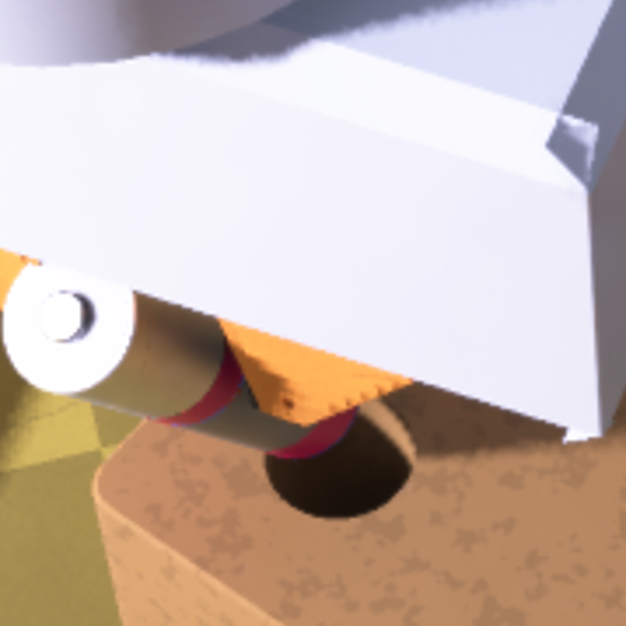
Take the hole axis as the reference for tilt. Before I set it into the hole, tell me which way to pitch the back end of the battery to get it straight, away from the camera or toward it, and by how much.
Away from the camera by 18°

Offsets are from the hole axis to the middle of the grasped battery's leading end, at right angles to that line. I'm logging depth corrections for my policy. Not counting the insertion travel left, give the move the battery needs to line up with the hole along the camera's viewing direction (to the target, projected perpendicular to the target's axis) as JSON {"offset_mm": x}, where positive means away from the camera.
{"offset_mm": -2.5}

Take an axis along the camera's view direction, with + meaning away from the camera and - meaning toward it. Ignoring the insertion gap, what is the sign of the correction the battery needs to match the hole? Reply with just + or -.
-

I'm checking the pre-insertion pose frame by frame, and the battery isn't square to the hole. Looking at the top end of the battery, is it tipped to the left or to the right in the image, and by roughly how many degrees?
To the left, about 25°

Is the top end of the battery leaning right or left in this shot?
Left.

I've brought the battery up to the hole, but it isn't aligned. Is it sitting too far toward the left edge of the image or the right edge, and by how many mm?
The left edge, 2.9 mm

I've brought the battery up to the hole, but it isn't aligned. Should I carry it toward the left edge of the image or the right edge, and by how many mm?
The right edge, 2.9 mm

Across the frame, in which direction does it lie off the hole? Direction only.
left
